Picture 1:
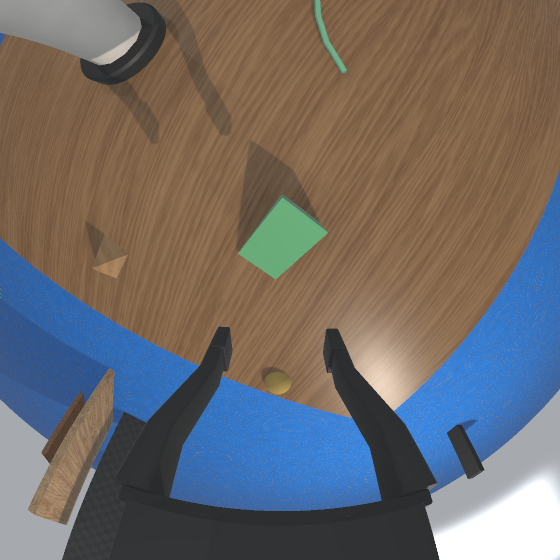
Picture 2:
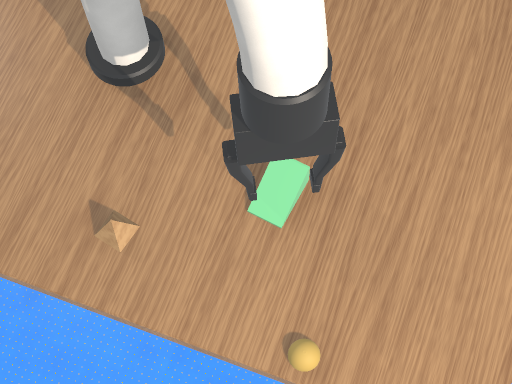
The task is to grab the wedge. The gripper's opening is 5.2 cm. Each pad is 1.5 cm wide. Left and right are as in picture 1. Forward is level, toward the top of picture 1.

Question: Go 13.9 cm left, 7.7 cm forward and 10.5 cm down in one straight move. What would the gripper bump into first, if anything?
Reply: The table
